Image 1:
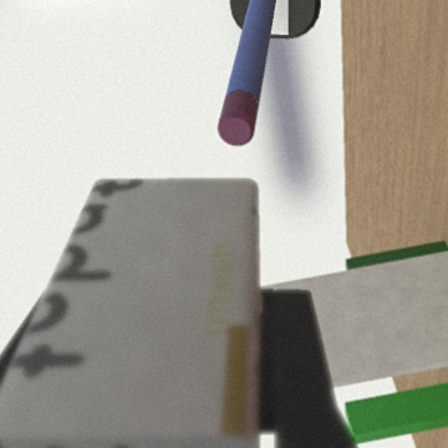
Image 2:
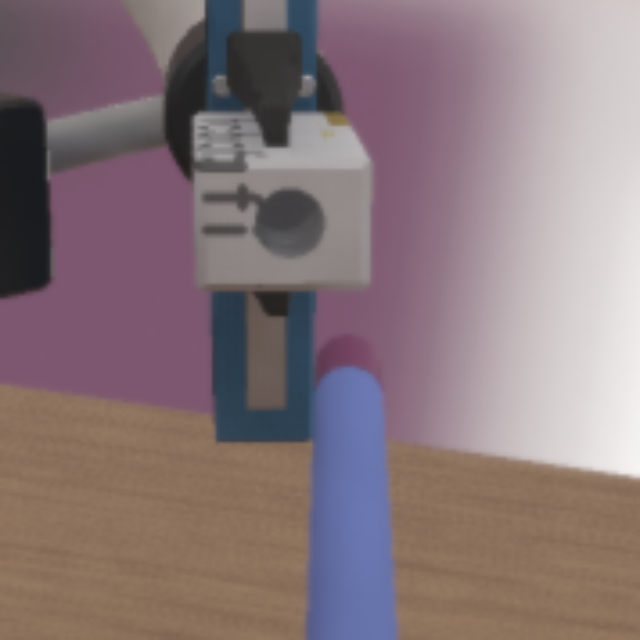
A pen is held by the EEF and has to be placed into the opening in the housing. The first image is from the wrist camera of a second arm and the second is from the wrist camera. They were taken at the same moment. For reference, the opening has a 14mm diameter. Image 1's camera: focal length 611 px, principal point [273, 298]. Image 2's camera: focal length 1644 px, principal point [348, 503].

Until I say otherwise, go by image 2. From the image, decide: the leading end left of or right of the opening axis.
right
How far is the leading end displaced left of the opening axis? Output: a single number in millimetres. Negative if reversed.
-4.8
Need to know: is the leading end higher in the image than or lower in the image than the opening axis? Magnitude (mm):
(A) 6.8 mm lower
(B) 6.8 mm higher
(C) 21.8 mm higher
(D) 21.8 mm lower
A
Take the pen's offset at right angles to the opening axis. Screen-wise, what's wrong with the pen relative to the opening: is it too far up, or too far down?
It's too far down on the screen.
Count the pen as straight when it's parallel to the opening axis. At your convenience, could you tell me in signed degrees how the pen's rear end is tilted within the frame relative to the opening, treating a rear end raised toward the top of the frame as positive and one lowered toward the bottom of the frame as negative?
-4°
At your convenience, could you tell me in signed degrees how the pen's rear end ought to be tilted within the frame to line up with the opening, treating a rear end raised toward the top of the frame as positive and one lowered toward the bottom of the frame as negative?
+4°
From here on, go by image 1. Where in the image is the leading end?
[235, 131]
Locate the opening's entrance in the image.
[182, 265]
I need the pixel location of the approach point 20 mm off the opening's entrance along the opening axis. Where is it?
[193, 209]
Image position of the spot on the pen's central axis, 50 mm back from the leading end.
[251, 57]
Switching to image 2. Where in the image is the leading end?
[348, 363]
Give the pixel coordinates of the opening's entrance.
[290, 223]
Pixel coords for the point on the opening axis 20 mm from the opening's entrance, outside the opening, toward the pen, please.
[296, 247]
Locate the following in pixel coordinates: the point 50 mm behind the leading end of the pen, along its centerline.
[349, 501]
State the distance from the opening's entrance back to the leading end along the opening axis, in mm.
70.4 mm
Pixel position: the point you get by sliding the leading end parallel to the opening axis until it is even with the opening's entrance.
[314, 257]
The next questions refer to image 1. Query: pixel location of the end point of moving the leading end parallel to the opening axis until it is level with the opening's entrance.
[221, 286]
